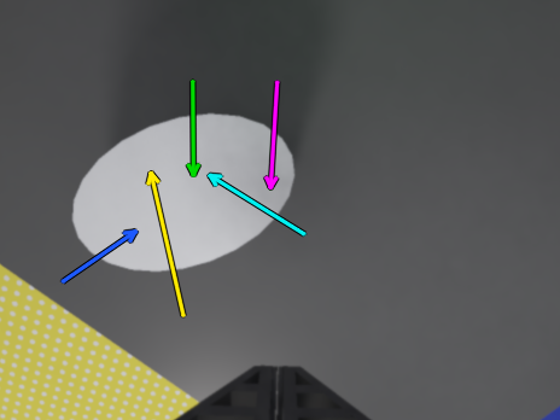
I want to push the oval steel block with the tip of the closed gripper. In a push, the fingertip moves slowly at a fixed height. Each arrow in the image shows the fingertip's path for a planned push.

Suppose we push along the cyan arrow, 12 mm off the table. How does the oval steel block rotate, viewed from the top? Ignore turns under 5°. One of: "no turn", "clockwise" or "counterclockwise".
counterclockwise

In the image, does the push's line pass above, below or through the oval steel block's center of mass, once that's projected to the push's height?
Above it

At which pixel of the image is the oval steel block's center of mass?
(190, 192)

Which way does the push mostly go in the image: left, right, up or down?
left
